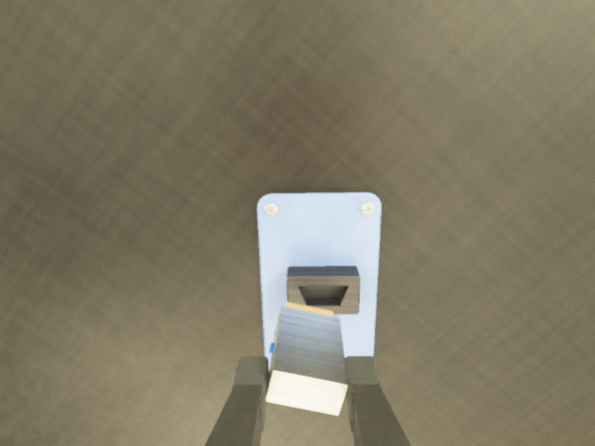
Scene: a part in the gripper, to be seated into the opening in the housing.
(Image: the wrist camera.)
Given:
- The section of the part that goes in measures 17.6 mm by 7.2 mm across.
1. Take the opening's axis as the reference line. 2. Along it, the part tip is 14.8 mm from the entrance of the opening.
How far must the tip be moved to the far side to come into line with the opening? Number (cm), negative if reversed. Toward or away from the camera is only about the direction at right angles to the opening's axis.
0.16
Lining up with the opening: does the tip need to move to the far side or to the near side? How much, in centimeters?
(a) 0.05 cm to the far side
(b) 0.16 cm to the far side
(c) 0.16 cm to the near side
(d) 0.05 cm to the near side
b
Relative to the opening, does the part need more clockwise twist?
No.
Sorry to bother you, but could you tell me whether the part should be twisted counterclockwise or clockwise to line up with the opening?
Counterclockwise
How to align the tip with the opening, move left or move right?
Right
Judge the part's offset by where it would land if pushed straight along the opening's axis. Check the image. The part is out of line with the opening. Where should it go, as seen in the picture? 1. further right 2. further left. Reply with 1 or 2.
1
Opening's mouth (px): (323, 296)
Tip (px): (306, 314)
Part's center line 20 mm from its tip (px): (306, 349)
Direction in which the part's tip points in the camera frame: [0.02, -0.34, 0.94]
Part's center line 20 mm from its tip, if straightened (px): (307, 349)
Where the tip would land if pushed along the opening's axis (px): (306, 293)
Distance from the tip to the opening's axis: 0.68 cm
